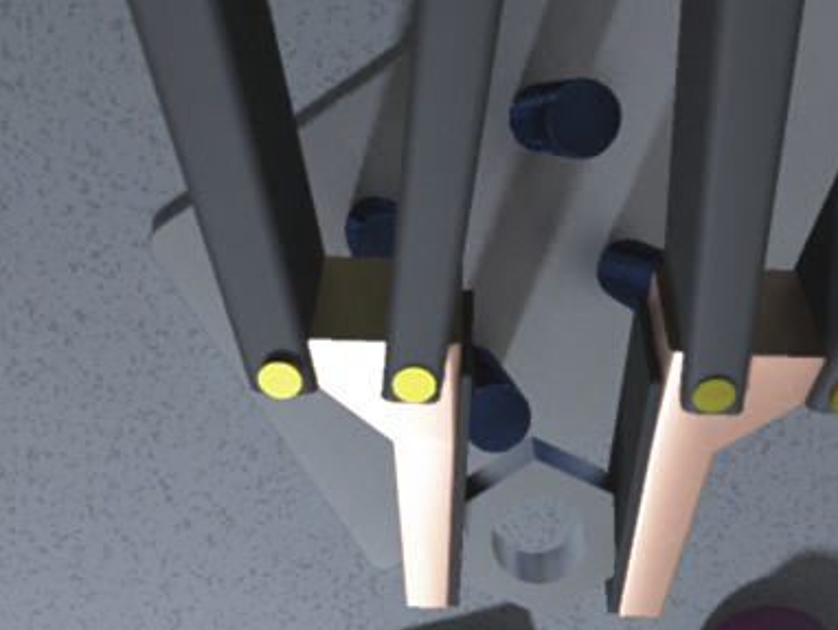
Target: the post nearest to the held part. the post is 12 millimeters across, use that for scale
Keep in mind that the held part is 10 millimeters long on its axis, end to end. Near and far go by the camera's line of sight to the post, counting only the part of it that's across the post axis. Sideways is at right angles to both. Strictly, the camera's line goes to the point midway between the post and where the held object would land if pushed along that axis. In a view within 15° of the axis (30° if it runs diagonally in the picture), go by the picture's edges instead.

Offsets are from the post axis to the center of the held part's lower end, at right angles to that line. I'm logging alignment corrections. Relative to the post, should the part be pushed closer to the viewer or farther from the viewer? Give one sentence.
It should be pushed closer to the viewer.
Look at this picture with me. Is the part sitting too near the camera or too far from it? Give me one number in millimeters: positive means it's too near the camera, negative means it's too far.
-3.6 mm
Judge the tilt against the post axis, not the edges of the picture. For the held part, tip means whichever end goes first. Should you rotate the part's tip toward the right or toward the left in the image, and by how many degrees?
Toward the left, 8°
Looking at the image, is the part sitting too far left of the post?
Yes
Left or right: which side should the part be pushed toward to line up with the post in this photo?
right
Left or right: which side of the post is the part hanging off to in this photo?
left
